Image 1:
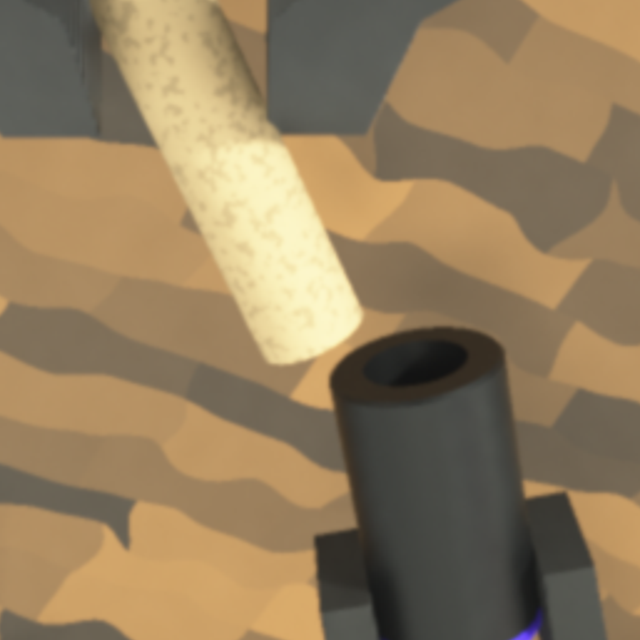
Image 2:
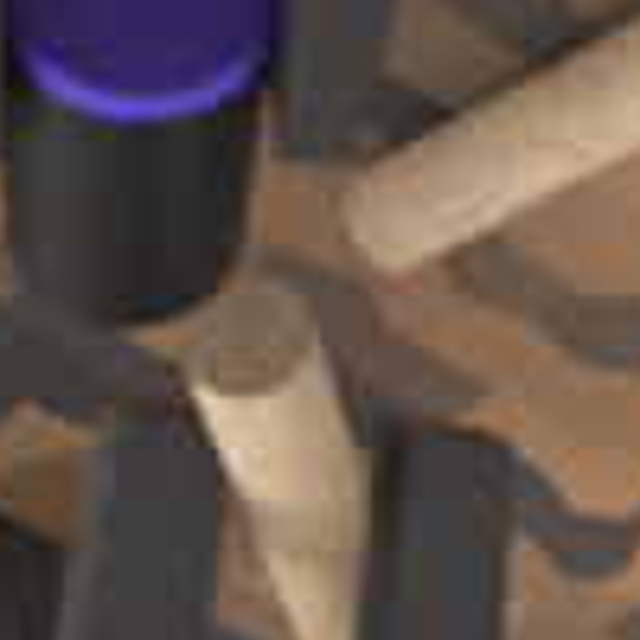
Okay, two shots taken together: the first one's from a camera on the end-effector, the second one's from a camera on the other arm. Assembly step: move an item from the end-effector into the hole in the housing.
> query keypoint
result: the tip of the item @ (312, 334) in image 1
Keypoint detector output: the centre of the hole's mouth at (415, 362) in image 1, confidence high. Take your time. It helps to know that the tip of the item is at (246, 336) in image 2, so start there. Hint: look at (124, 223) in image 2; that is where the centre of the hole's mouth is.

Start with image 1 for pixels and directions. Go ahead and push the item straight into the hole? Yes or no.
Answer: No. Swing the item's rear end 13.2° right, pivoting on its leading end. Move the item 8.8 mm right and 5.3 mm farther from the camera. Then push it straight in.
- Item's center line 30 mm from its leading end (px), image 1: (166, 29)
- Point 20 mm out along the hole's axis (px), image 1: (380, 161)
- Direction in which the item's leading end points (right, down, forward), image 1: [0.43, 0.80, 0.42]
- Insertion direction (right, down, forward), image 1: [0.21, 0.87, 0.45]
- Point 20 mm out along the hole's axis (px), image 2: (115, 347)
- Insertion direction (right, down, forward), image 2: [0.00, -0.54, -0.84]
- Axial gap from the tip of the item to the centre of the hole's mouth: 7.1 mm
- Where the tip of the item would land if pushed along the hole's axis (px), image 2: (253, 291)
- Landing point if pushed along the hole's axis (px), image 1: (326, 403)
